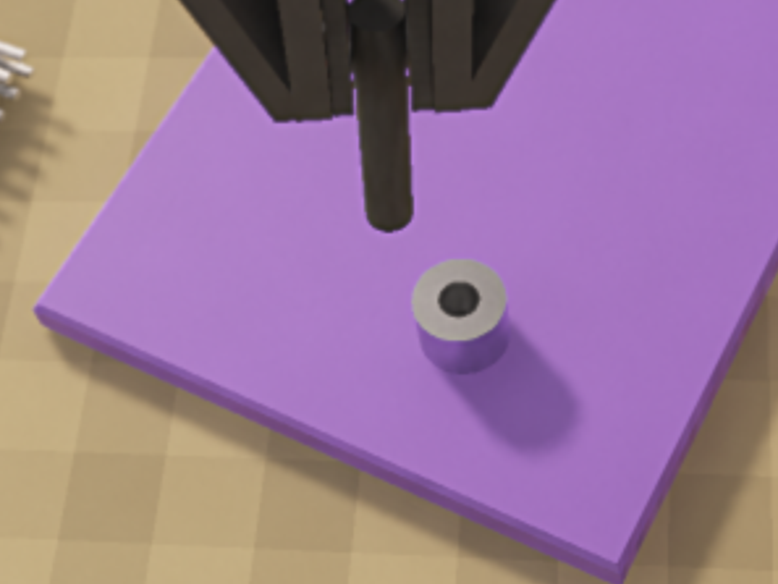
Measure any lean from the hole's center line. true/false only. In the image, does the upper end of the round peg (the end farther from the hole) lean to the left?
false

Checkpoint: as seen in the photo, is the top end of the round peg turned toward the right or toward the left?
right

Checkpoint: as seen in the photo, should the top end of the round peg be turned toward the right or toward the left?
left

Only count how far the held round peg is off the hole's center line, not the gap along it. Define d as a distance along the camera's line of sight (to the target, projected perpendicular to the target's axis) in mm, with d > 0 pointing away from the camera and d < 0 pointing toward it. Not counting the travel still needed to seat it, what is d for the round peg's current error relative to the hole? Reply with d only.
-11

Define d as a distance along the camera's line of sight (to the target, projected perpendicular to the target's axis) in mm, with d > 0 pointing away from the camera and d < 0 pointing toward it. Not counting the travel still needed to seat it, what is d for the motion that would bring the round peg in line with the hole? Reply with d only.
11

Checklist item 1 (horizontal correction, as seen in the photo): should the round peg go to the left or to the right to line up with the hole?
Right

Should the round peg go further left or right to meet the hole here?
right

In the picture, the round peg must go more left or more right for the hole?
More right
